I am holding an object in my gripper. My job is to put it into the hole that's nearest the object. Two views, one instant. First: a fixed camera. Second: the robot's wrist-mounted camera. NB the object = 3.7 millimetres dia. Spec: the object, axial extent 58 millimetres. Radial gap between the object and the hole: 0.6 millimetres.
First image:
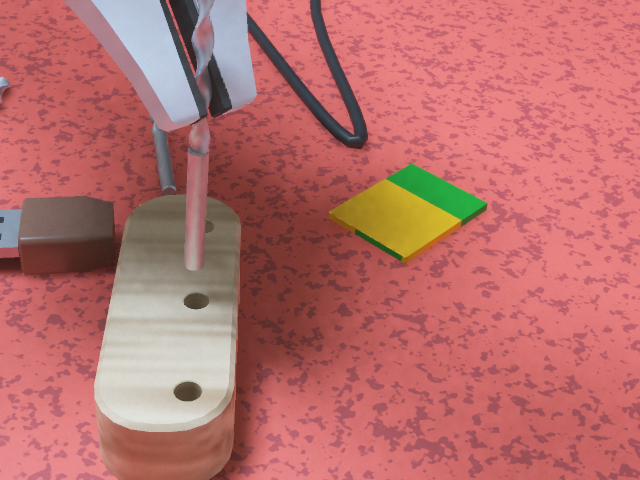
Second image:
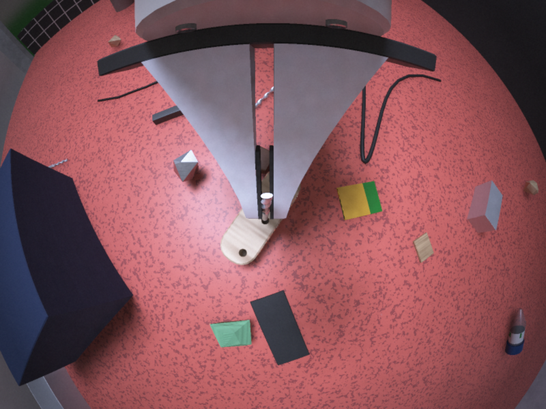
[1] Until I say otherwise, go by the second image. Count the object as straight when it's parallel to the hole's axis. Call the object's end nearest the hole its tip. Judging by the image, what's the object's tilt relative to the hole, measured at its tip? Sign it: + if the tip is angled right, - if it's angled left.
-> -2.1°

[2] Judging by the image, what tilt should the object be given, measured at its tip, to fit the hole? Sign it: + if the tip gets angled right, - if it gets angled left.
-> 2.1°

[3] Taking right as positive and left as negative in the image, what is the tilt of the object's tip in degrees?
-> -2.1°
